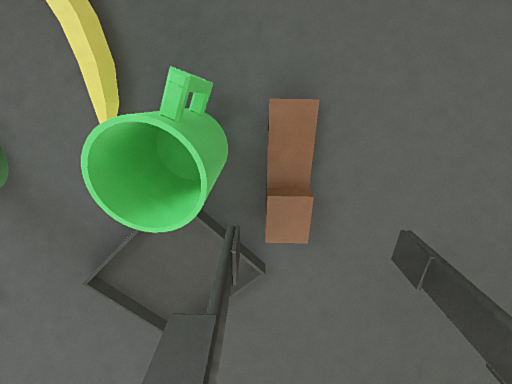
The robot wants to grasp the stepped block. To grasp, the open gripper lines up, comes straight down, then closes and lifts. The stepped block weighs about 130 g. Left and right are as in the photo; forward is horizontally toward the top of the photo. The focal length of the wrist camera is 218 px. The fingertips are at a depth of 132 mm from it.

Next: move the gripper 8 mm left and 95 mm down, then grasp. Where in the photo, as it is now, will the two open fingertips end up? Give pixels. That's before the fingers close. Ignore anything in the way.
(240, 184) and (333, 187)

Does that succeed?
Yes

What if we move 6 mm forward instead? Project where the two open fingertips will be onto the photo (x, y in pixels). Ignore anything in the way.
(239, 231) and (397, 236)

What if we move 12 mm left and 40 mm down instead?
(228, 209) and (349, 212)

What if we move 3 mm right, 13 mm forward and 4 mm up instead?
(244, 225) and (411, 230)

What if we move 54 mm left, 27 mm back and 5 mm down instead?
(162, 268) and (300, 272)
